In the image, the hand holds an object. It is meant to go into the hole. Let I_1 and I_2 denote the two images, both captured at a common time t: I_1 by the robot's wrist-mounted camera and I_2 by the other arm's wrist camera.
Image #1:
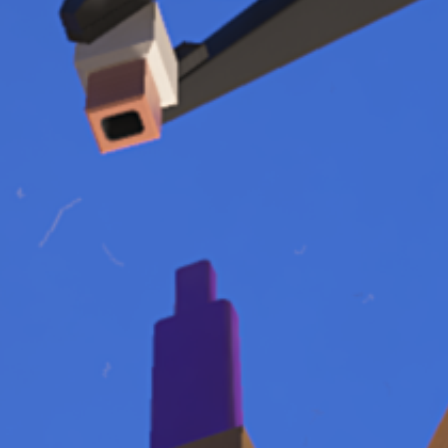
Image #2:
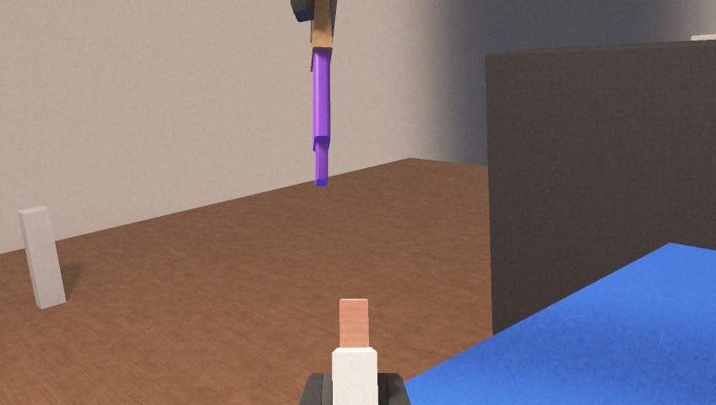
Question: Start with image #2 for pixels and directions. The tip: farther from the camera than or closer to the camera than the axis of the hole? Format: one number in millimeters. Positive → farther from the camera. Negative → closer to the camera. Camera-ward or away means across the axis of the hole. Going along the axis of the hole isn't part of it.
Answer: -6.6

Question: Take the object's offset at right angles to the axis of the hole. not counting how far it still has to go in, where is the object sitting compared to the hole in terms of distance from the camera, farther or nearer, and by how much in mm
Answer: nearer, 6.6 mm

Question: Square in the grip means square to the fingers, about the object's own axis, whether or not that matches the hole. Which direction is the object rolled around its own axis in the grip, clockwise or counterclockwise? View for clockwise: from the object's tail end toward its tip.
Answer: counterclockwise

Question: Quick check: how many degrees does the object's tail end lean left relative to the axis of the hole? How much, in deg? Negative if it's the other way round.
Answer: 0

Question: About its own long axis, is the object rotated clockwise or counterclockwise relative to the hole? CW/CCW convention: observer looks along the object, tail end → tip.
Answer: counterclockwise

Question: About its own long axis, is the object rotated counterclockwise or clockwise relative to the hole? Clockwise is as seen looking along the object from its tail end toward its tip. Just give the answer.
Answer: counterclockwise
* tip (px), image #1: (195, 272)
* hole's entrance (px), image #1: (122, 125)
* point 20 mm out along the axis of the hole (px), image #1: (116, 212)
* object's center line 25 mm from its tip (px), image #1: (196, 421)
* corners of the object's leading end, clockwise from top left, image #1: (173, 269), (208, 256), (217, 275), (182, 288)
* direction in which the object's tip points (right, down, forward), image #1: [0.01, -0.48, 0.88]
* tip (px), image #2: (321, 182)
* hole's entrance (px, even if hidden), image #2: (353, 301)
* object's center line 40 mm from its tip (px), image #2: (321, 26)
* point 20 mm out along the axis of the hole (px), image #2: (352, 213)
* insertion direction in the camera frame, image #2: [0.01, 0.94, -0.33]
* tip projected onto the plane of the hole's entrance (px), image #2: (321, 295)
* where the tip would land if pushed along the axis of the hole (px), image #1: (193, 158)

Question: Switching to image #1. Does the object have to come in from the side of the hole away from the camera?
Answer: Yes

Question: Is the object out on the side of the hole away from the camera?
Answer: Yes
